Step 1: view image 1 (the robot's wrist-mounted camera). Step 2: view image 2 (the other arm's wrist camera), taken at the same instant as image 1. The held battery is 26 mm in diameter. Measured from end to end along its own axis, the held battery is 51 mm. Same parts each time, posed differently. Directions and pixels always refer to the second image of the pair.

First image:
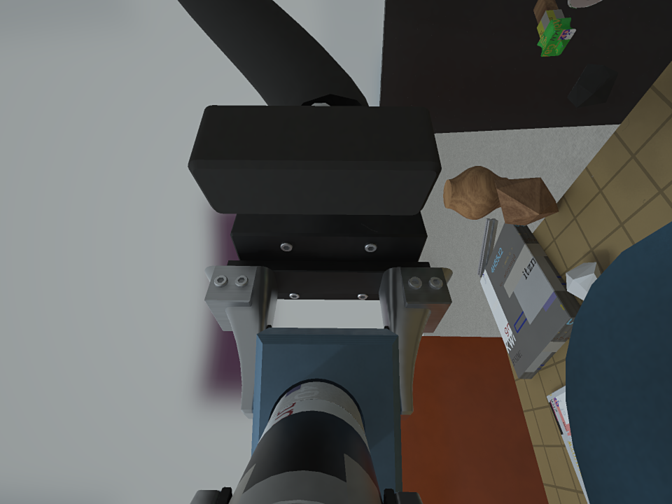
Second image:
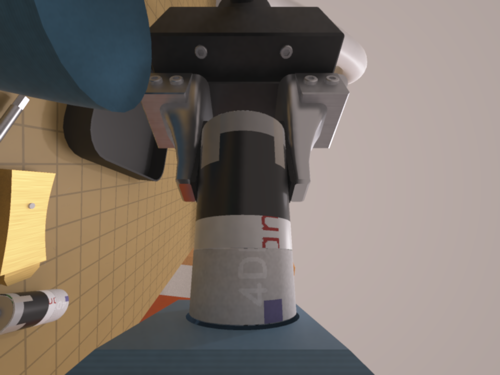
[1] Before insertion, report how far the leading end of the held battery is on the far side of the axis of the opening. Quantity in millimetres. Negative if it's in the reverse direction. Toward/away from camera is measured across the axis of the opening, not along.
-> 0.0

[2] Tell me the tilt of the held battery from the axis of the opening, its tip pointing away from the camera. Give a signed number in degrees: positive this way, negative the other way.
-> 0

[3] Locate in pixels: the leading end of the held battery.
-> [242, 312]

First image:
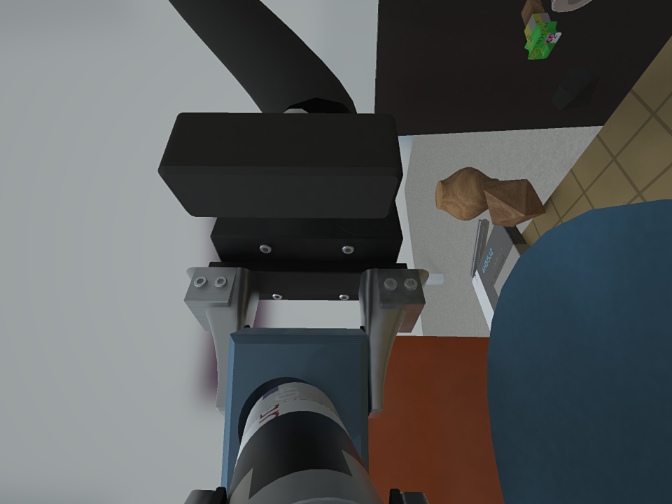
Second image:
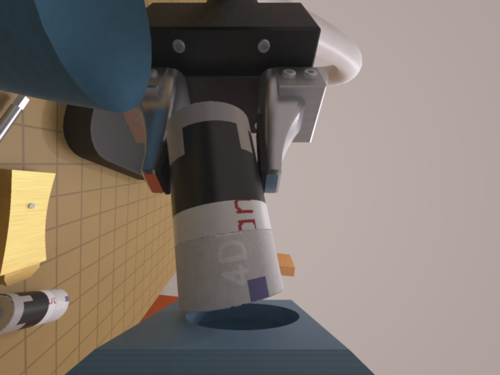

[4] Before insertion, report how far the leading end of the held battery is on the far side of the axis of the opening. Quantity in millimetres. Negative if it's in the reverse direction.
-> -0.2

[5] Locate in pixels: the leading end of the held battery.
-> [232, 298]

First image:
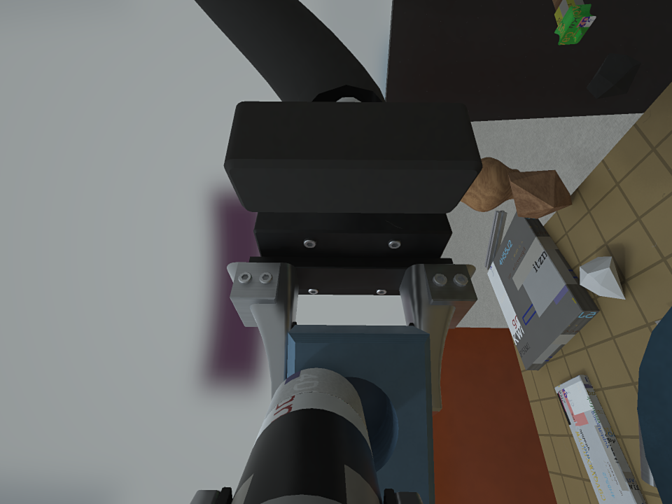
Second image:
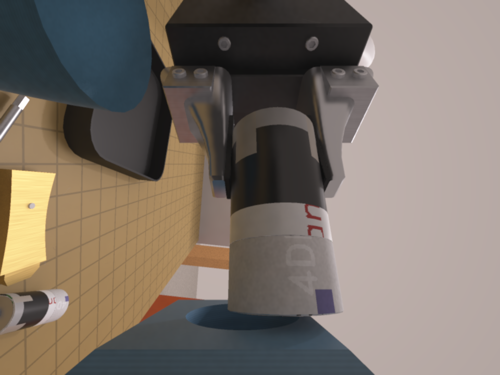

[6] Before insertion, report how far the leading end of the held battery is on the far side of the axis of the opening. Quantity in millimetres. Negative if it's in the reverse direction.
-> -3.4

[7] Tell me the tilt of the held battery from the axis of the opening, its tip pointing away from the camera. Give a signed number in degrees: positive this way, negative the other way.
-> -6

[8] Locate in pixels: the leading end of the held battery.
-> [283, 310]

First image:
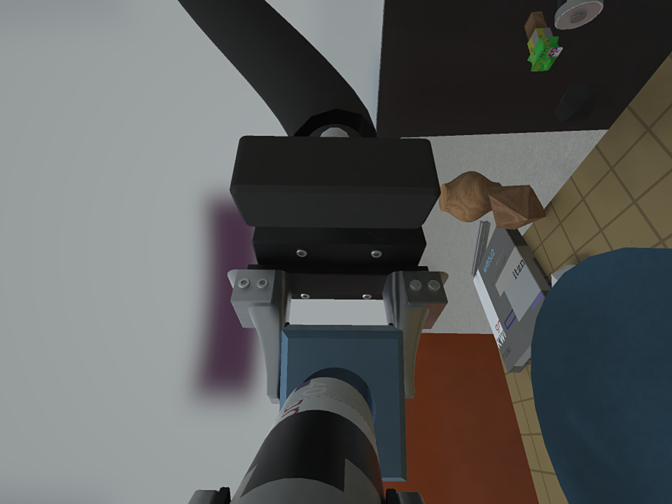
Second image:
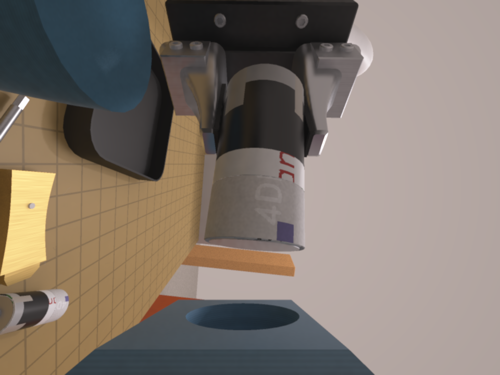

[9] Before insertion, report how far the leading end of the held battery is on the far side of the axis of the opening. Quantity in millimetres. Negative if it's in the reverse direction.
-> -2.0

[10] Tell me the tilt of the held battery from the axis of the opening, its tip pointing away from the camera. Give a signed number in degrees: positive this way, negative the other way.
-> -2

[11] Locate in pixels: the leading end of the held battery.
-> [253, 246]
